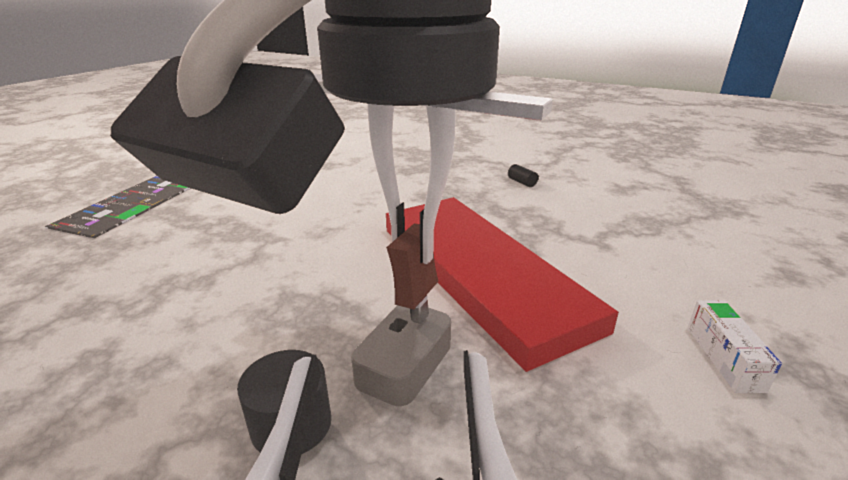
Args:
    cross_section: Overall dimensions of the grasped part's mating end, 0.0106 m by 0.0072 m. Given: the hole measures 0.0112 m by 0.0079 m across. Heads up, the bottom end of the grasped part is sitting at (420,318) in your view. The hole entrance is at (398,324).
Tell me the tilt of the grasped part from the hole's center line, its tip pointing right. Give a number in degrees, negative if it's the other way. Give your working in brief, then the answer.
Tip at (420,318)
50 mm back along its center line: (411,241)
If it were straight, that would be at (419,242)
The difference has a component of 8.2 px left
At about 1.92 px/mm, that's 8.2 / 1.92 = 4.3 mm
Its back end leans asin(4.3 / 50) = 5° that way, so its tip points right
Final answer: 5
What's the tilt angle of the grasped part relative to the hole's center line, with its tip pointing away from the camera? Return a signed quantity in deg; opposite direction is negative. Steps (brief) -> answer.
If it were straight, the grasped part would be seen about 51° from end-on
It's seen about 53° from end-on
Its back end leans 53 - 51 = 2° away from the camera, so its tip points towards the camera
Final answer: -2
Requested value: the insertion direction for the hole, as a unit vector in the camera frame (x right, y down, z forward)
[0.01, 0.86, 0.50]
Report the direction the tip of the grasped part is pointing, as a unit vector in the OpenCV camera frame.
[0.09, 0.88, 0.47]
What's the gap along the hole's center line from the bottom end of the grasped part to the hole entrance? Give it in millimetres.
2.6 mm
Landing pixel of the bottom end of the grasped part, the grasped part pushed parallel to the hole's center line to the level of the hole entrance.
(420,321)
